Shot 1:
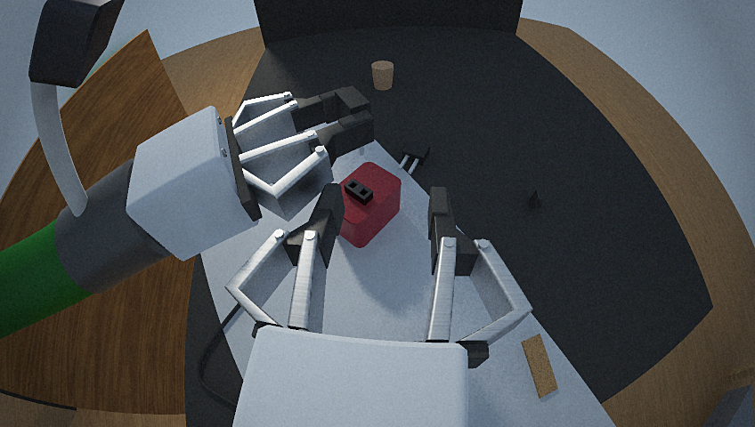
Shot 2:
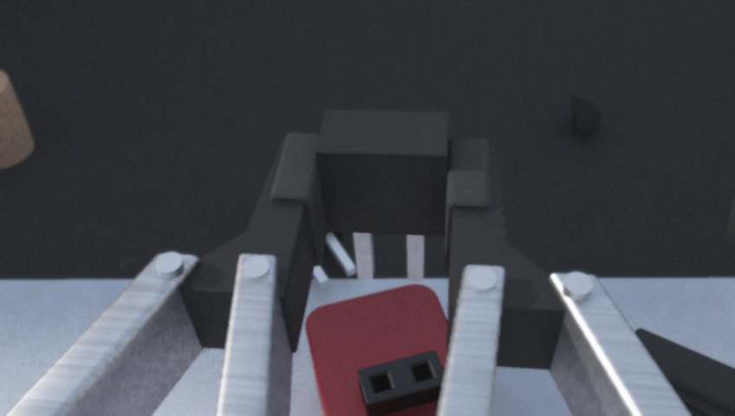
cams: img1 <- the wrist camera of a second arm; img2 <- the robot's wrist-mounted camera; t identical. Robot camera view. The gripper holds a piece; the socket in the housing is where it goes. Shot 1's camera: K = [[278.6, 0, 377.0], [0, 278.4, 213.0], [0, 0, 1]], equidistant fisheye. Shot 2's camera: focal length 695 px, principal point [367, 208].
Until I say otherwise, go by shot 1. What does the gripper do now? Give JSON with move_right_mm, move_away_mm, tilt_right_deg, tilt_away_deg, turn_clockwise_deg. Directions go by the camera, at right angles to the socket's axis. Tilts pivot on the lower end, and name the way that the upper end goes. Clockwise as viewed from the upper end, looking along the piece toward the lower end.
{"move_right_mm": -3.0, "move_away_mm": -3.9, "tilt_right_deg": 0, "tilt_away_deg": 0, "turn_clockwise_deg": -21}
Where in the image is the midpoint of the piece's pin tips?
[357, 148]
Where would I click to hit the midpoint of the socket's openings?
[358, 188]
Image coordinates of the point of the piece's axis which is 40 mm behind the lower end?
[352, 102]
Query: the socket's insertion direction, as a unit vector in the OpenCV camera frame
[0.03, 0.56, 0.83]
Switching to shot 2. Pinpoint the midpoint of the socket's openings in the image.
[402, 376]
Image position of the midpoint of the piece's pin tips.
[390, 274]
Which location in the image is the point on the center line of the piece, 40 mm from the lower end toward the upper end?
[384, 149]
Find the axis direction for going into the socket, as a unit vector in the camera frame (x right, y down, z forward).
[0.05, 0.69, 0.72]
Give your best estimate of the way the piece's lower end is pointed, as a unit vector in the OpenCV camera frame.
[0.05, 0.69, 0.72]
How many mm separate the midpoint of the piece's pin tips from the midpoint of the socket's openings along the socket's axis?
40 mm
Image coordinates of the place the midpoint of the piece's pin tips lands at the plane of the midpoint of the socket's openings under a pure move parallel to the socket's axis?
[394, 362]
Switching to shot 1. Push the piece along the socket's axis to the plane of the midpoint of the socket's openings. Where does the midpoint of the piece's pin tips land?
[361, 184]
